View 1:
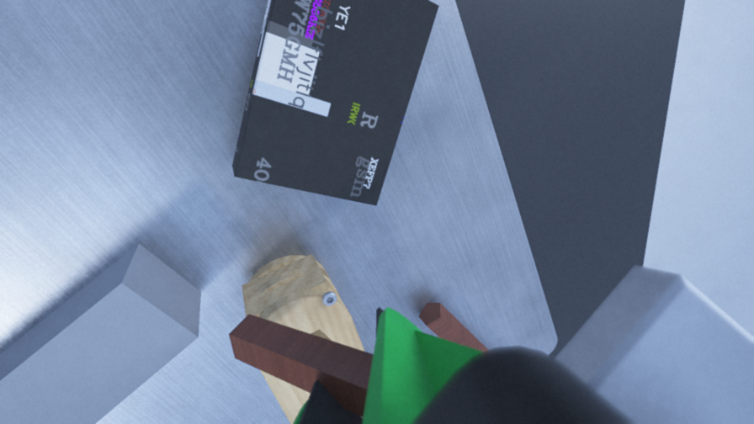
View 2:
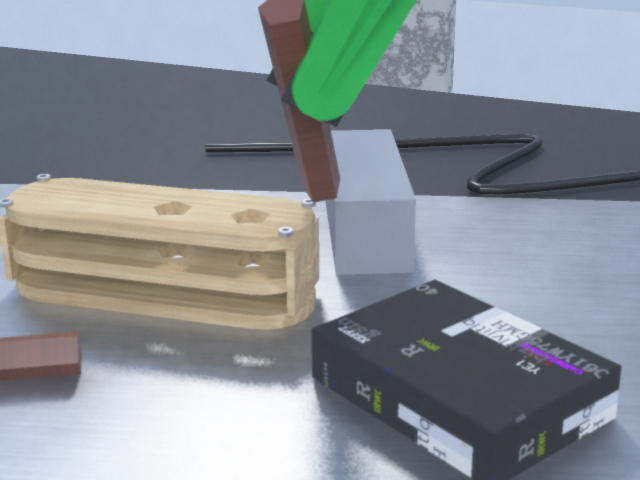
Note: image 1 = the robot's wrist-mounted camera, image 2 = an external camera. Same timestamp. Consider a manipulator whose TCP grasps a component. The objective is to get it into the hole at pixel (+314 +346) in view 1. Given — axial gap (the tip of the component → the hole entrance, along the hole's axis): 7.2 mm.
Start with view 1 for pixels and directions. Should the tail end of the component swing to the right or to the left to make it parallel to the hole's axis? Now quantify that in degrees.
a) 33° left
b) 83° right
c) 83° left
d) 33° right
a

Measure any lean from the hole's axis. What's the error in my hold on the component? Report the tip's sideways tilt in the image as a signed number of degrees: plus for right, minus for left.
-33°

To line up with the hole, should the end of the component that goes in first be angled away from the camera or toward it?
toward

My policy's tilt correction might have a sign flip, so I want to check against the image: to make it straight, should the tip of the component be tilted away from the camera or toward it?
The tip should be tilted toward the camera.

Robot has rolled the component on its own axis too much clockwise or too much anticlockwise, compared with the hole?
anticlockwise

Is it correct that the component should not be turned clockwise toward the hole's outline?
No

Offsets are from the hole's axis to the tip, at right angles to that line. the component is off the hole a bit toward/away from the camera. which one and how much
toward, 19.9 mm

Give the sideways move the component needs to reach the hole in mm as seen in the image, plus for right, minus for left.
+21.9 mm
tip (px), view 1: (247, 336)
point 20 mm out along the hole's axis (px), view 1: (326, 381)
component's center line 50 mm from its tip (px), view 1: (357, 379)
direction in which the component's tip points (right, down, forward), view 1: [-0.80, -0.03, 0.60]
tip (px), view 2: (322, 187)
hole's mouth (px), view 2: (250, 216)
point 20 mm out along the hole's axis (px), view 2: (248, 166)
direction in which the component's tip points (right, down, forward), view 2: [0.13, 0.55, 0.83]
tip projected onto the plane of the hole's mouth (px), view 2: (322, 204)
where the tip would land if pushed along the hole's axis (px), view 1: (246, 324)

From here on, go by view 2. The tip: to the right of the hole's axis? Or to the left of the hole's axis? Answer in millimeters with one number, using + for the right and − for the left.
27.8
